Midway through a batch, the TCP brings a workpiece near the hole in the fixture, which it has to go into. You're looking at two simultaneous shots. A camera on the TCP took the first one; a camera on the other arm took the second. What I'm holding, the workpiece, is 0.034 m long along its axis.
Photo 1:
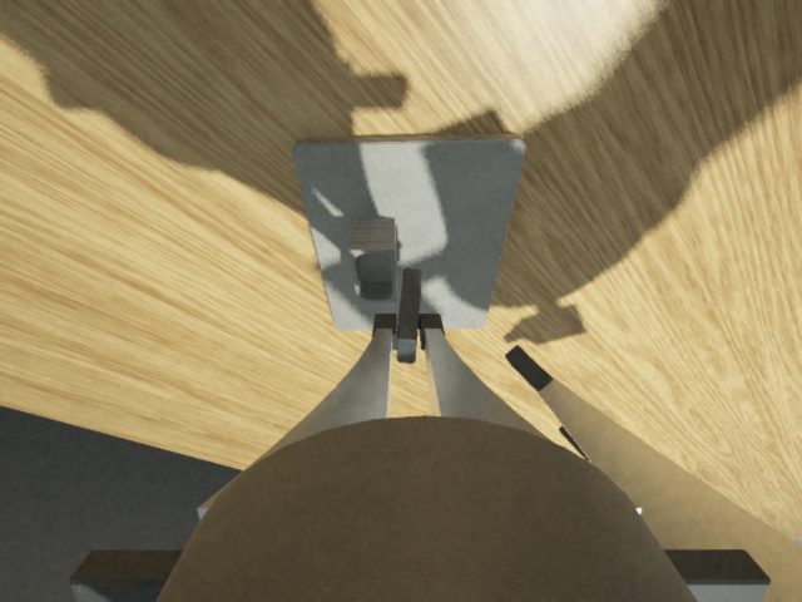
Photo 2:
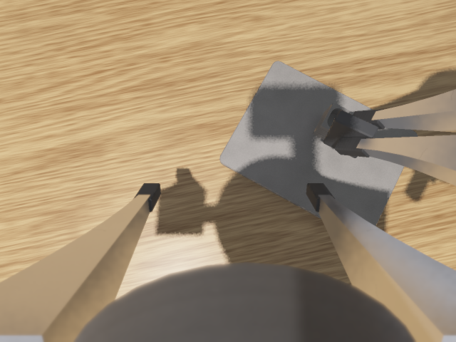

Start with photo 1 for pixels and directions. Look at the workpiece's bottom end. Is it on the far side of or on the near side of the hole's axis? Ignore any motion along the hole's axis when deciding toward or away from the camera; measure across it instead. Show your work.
Photo 1: leading end at (412, 283), hole at (374, 278)
Photo 2: leading end at (341, 146), hole at (350, 125)
Let g be the gap along the axis, d the offset away from photo 1's camera, and s the offset to the right in photo 1
s ≈ 17.4 mm
In photo 1 it looks 1.0 mm out along the axis: 0.73 g + 0.68 d - 0.04 s = 1.0
In photo 2 it looks 7.6 mm across the axis (down is positive): -0.92 d + 0.38 s = 7.6
Solving: g = 3.3 mm, d = -1.1 mm
Answer: near side
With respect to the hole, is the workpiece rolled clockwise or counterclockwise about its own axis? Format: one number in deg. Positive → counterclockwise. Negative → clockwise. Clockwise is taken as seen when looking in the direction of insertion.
-1
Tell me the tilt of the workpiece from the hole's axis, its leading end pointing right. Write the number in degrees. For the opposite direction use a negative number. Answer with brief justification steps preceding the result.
Leading end at (412, 283)
30 mm back along its center line: (407, 343)
If it were straight, that would be at (414, 337)
The difference has a component of 6.5 px left
At about 2.43 px/mm, that's 6.5 / 2.43 = 2.7 mm
Its tail end leans asin(2.7 / 30) = 5° that way, so its leading end points right
Answer: 5
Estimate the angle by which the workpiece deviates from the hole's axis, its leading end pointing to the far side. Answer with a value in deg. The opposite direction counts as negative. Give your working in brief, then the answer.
If it were straight, the workpiece would be seen about 47° from end-on
It's seen about 57° from end-on
Its tail end leans 57 - 47 = 10° to the far side, so its leading end points to the near side
Answer: -10
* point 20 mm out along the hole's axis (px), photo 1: (372, 312)
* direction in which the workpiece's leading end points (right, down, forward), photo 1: [0.09, -0.86, 0.51]
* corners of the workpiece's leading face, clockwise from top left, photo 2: (328, 135), (359, 149), (355, 157), (323, 143)
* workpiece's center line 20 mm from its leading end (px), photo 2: (349, 133)
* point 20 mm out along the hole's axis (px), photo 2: (362, 116)
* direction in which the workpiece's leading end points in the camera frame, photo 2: [0.09, 0.31, 0.95]
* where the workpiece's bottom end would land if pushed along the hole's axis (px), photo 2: (339, 147)
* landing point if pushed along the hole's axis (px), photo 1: (412, 277)
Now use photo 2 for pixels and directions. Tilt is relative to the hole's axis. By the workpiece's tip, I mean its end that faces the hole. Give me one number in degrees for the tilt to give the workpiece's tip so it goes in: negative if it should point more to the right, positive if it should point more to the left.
+6°
